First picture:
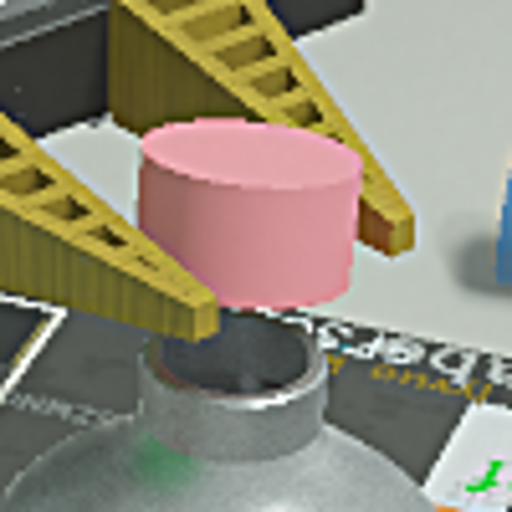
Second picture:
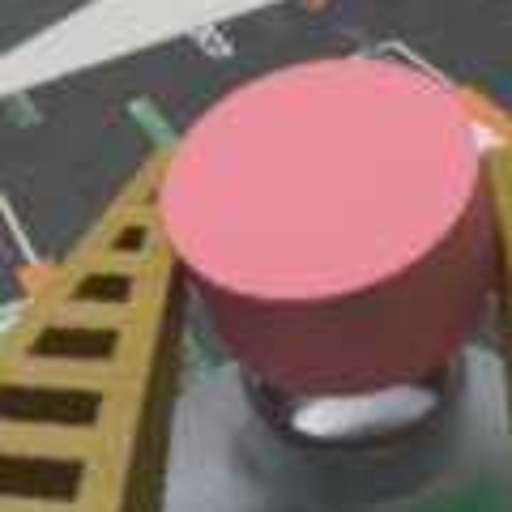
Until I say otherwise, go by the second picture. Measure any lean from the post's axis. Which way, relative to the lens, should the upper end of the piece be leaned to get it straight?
Away from the lens
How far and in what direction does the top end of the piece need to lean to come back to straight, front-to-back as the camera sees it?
7° away from the camera
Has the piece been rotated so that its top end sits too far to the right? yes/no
no
